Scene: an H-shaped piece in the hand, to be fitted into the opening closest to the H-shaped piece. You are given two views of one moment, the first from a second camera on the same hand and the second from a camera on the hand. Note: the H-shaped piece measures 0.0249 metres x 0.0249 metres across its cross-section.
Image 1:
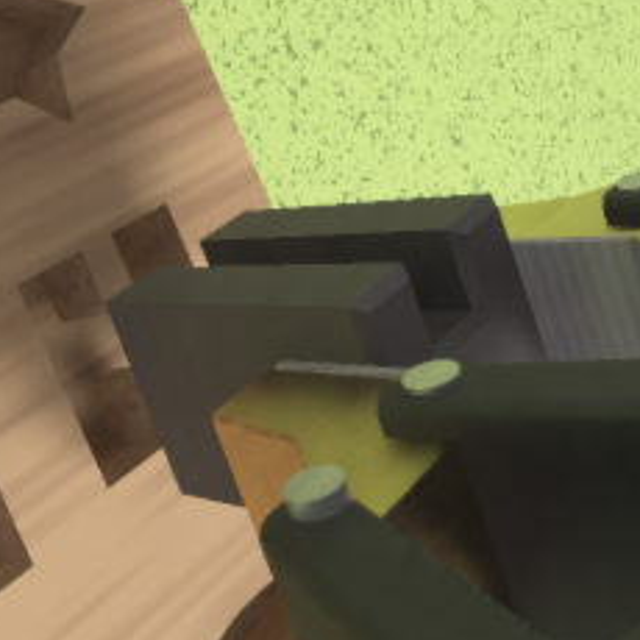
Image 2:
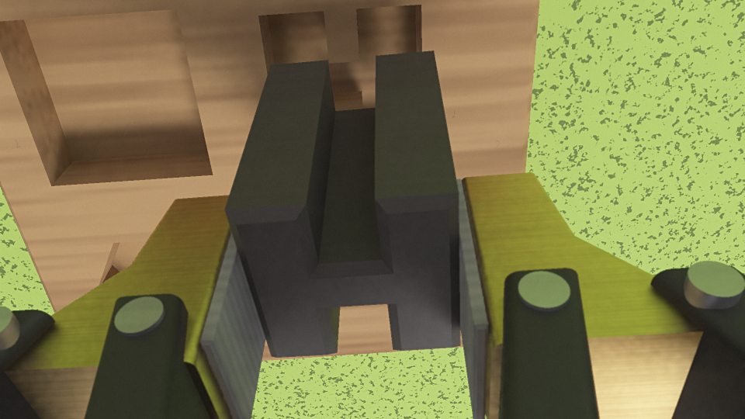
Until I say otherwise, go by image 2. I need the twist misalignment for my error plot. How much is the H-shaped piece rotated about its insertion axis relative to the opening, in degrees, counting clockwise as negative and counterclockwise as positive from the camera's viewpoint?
2°

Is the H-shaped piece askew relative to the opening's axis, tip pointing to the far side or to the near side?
Near side

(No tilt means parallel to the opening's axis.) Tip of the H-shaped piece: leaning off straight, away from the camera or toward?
Toward

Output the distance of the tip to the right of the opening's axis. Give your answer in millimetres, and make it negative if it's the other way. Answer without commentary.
2.3

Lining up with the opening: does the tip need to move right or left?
Left

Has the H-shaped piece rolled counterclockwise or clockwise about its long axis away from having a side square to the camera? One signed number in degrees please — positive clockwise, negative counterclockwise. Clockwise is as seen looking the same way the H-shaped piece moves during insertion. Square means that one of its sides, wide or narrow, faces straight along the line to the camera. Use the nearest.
-8

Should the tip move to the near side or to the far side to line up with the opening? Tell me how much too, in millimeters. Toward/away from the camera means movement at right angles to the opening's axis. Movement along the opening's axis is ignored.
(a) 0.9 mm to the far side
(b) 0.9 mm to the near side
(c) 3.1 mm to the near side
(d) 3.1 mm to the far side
c

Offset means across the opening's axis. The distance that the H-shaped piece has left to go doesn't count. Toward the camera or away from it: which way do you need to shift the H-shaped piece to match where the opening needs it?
Toward

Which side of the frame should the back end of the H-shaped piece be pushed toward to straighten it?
Right

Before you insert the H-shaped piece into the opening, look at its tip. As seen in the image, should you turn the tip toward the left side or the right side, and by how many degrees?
The left side, 3 degrees
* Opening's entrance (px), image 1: (138, 337)
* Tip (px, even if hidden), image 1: (207, 346)
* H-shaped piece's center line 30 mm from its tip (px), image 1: (406, 358)
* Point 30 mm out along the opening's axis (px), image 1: (311, 310)
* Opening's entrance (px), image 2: (346, 88)
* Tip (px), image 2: (360, 125)
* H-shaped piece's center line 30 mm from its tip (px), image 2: (355, 245)
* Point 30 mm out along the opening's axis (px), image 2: (346, 165)
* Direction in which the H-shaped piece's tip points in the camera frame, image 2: [0.01, -0.62, 0.78]
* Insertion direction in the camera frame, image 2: [-0.04, -0.52, 0.85]
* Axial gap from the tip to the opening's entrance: 9.3 mm
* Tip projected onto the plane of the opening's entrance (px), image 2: (359, 104)
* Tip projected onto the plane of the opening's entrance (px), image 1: (159, 353)
